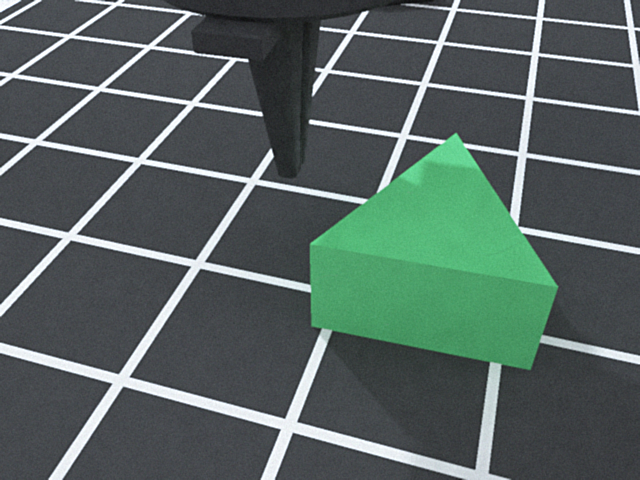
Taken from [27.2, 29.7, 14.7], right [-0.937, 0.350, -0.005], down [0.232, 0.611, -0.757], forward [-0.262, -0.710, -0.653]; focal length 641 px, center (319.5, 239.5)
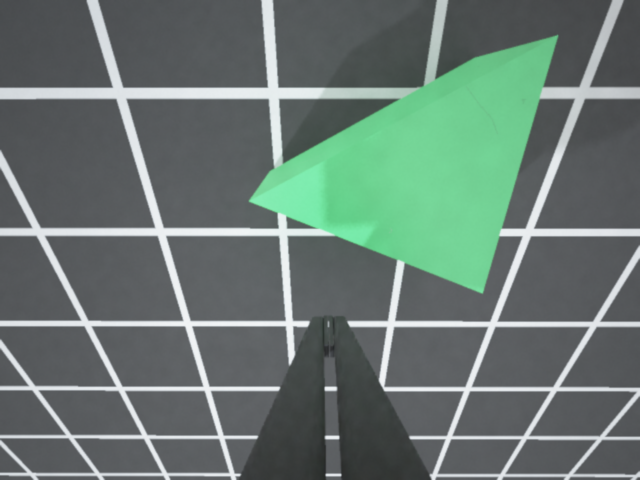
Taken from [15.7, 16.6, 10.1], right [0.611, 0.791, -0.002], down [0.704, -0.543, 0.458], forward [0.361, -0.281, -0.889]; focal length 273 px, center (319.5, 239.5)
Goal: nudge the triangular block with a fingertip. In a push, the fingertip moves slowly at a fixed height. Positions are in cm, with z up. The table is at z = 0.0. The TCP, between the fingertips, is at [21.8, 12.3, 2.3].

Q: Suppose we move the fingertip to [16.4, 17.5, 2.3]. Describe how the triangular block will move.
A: It slides, and turns clockwise by about 50° (seen from above).
